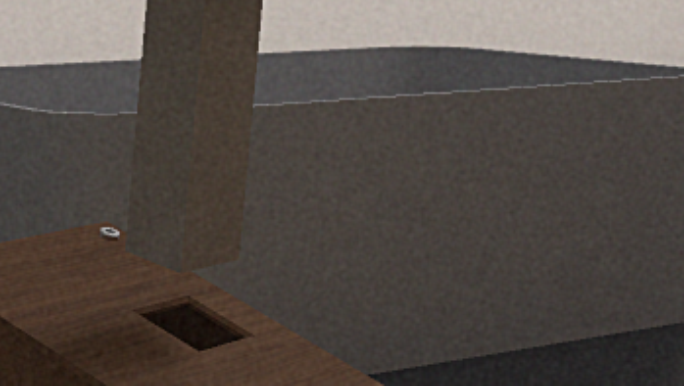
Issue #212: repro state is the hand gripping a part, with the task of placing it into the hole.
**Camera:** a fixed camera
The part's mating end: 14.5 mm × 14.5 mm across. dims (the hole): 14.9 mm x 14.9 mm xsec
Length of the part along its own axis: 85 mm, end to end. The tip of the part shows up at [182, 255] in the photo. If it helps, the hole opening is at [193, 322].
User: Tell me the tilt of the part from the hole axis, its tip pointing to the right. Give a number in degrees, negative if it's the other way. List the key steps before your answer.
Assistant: Tip at [182, 255]
30 mm back along its center line: [196, 93]
If it were straight, that would be at [228, 102]
The difference has a component of 33.3 px to the left
At about 5.64 px/mm, that's 33.3 / 5.64 = 5.9 mm
Its back end leans asin(5.9 / 30) = 11° that way, so its tip points to the right
So: 11
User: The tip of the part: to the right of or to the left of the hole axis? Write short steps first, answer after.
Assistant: Tip at [182, 255], hole at [193, 322]
Gap along the axis ≈ 14.4 mm
Pushed straight in, it lands at [160, 327]
Its miss has a component of 30.5 px to the left
Scale that way ≈ 5.48 px/mm
Offset = 30.5 / 5.48 = 5.6 mm
So: left
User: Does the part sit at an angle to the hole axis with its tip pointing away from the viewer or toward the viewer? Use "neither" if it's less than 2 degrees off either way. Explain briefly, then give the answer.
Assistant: If it were straight, the part would be seen about 68° from end-on
It's seen about 72° from end-on
Its back end leans 72 - 68 = 4° away from the viewer, so its tip points toward the viewer
So: toward
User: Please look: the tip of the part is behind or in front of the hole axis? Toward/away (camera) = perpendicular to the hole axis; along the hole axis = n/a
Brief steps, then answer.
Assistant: Tip at [182, 255], hole at [193, 322]
Gap along the axis ≈ 14.4 mm
Pushed straight in, it lands at [160, 327]
Its miss has a component of 13.5 px toward the viewer
Scale that way ≈ 2.24 px/mm
Offset = 13.5 / 2.24 = 6.0 mm
So: in front
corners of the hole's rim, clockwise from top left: [138, 311], [188, 298], [248, 334], [198, 348]
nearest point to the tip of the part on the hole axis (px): [215, 252]
